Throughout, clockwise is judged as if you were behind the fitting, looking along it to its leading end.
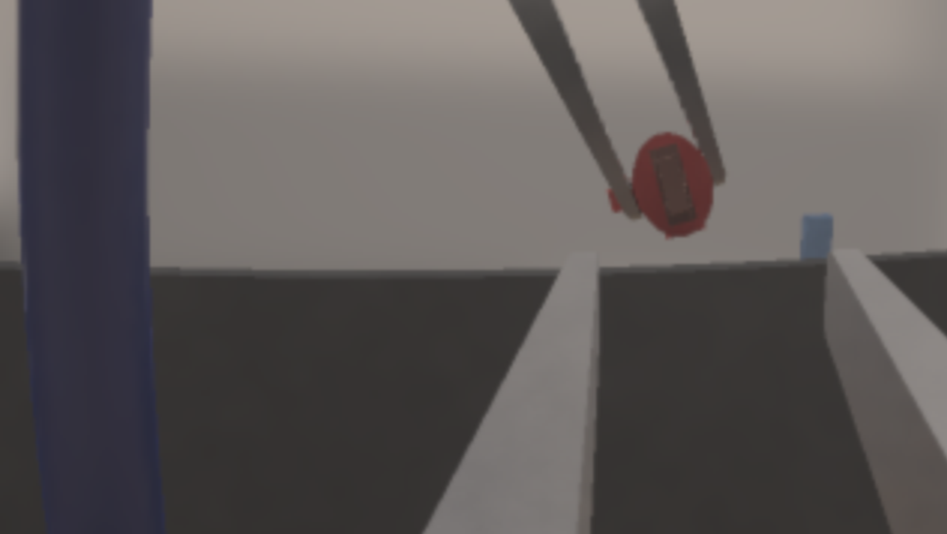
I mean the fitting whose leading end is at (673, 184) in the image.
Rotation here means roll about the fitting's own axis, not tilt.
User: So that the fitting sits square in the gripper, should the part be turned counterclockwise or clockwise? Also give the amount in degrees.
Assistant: clockwise, 7°

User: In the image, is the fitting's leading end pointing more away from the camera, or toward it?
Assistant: toward

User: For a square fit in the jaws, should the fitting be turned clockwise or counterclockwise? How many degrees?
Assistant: clockwise, 7°
